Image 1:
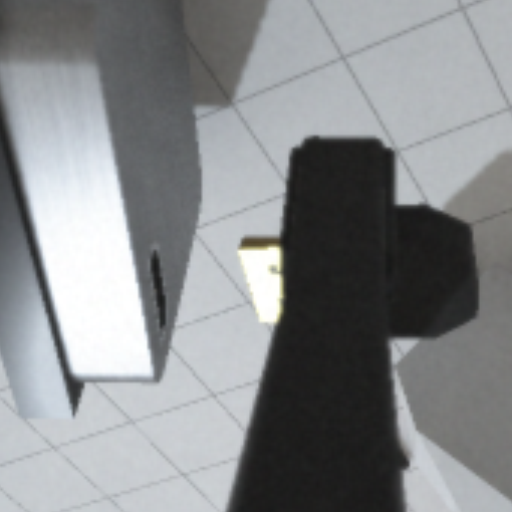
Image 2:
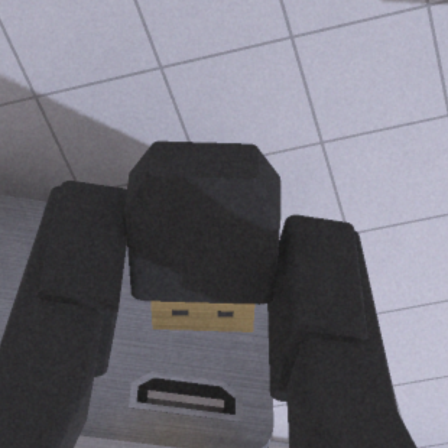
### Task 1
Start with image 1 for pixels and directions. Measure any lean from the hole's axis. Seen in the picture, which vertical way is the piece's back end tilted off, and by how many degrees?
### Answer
Up, 2°
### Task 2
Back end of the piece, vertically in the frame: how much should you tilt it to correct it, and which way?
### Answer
2°, down
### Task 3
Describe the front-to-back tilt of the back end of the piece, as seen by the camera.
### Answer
Leaning toward the camera
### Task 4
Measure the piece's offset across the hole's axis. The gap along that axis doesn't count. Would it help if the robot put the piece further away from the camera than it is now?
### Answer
No
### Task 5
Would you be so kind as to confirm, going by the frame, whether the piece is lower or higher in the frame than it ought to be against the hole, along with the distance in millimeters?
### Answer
Higher, 2.2 mm
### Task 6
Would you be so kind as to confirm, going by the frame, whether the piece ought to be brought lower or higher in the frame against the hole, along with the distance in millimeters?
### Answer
Lower, 2.2 mm
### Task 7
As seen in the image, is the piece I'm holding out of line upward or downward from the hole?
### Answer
upward
